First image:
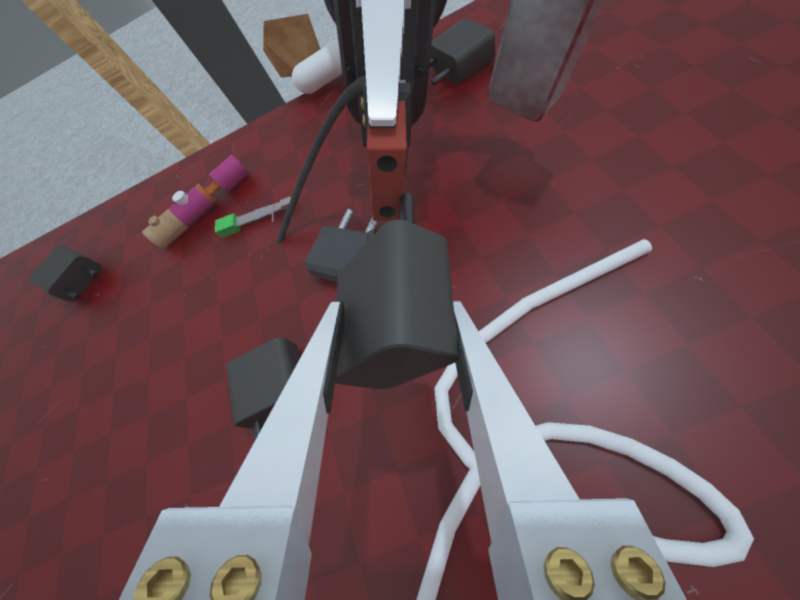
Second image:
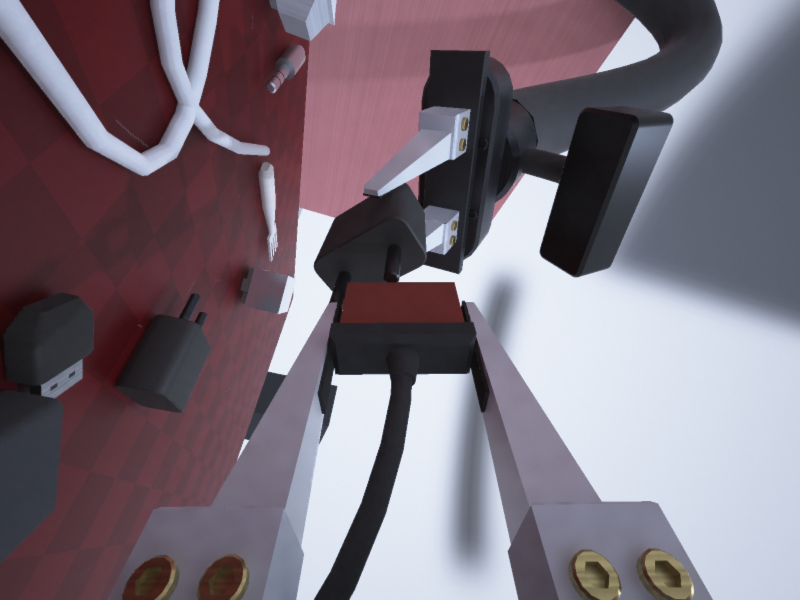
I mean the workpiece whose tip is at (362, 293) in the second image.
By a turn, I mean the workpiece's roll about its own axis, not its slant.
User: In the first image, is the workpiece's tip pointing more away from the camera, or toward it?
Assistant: Away
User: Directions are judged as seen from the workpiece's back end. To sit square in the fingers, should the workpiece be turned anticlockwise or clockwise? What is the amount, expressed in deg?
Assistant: Anticlockwise, 31.8°
